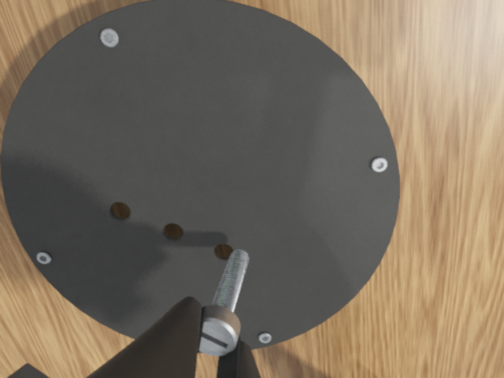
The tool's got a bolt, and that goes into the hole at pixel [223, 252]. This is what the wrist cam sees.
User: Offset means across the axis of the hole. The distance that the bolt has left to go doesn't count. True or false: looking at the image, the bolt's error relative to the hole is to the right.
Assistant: True

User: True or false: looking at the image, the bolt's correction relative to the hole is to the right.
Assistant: False

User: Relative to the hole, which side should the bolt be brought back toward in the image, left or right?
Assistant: Left

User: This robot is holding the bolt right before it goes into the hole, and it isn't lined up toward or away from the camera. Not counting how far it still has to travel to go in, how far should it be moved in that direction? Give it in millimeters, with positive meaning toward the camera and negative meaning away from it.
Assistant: -8 mm

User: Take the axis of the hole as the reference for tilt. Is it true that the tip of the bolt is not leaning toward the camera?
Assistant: Yes

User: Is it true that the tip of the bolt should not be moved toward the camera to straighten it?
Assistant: No

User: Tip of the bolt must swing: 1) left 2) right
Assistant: 1

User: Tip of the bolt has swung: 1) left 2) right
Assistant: 2

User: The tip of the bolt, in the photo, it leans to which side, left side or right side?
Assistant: right
